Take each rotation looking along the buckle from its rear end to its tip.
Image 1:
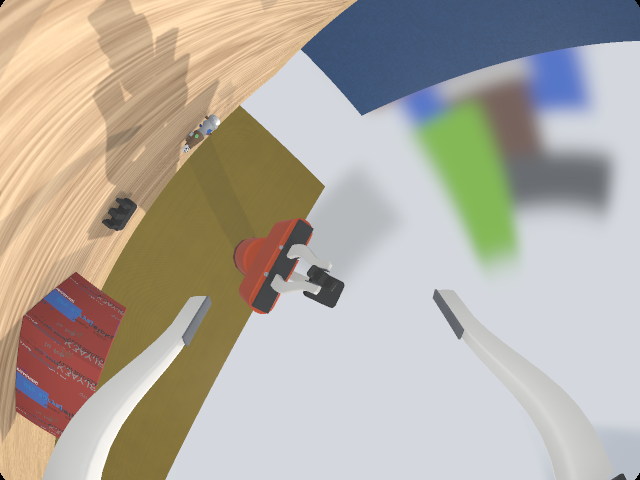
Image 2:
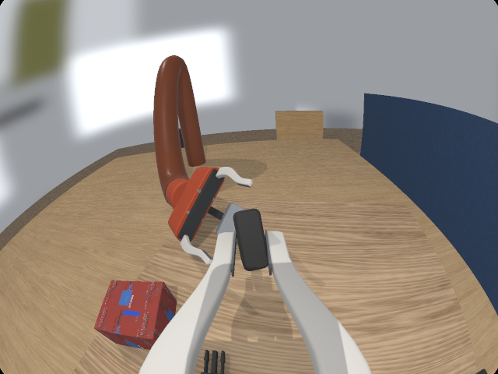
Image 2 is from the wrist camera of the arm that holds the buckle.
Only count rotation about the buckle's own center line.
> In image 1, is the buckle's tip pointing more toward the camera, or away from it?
Toward
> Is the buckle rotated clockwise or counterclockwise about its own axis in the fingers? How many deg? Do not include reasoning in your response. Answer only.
Counterclockwise, 9 degrees
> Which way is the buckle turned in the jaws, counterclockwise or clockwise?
Counterclockwise
